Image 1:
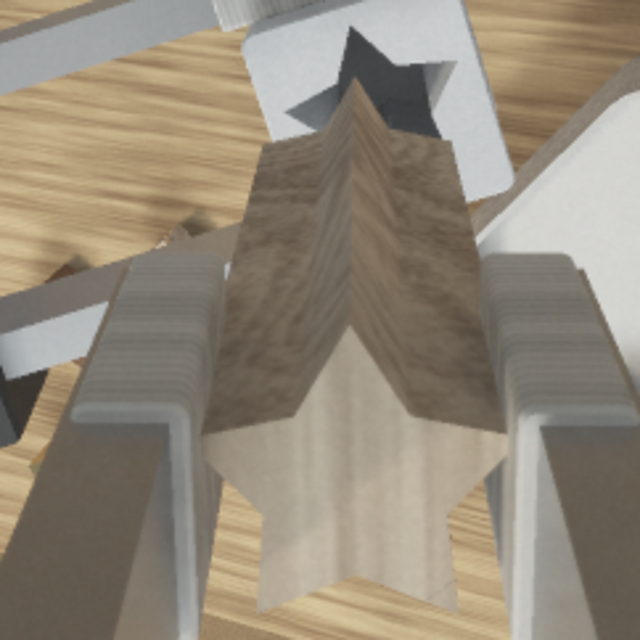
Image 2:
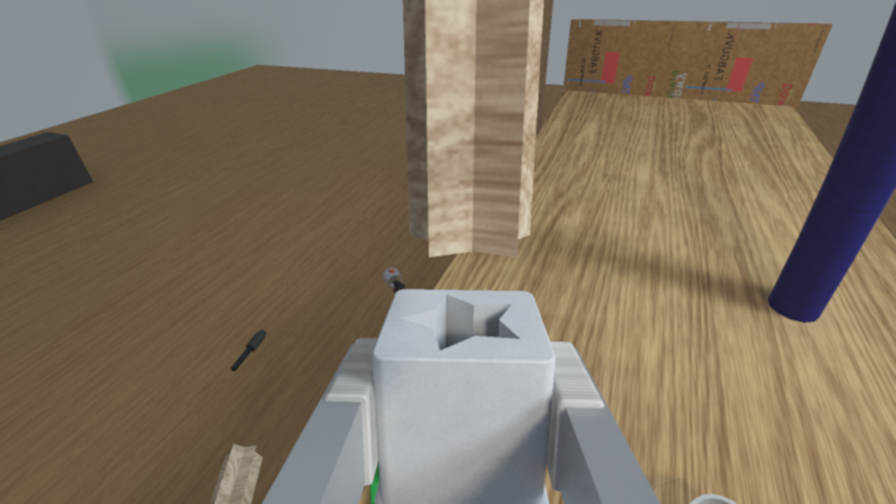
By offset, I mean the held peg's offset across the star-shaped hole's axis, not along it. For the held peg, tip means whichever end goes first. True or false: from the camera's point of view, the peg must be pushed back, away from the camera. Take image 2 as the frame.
True
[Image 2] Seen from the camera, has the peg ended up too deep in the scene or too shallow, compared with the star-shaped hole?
Too shallow
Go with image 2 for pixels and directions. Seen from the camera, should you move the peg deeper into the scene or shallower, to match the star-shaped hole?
Deeper
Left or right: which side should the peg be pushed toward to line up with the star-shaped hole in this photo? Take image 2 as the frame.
left
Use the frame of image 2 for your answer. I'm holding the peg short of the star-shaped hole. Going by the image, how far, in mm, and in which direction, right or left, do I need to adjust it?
1 mm, left
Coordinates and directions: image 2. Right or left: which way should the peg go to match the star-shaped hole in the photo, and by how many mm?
Left, 1 mm
